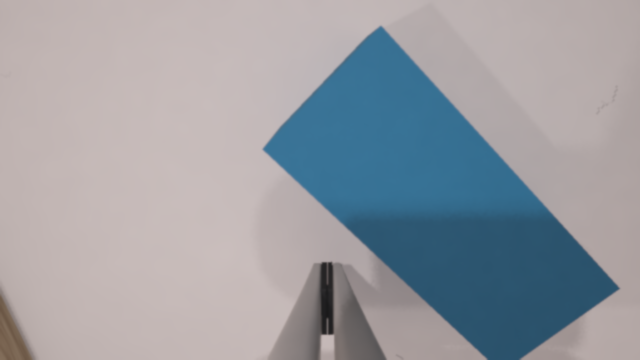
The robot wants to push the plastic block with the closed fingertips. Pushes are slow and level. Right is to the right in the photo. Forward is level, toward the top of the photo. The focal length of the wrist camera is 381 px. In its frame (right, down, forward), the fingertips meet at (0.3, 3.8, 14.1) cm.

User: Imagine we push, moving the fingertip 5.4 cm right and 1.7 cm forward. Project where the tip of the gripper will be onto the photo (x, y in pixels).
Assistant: (480, 242)

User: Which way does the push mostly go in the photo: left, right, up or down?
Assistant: right

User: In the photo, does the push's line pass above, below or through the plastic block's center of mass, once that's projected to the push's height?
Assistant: Below it

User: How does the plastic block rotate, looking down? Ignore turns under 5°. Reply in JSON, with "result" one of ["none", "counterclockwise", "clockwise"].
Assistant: {"result": "counterclockwise"}

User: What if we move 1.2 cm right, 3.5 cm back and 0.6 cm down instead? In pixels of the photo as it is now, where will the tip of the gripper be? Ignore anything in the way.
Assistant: (356, 350)

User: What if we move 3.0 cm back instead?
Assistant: (327, 350)

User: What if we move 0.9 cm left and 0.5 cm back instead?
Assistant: (302, 293)
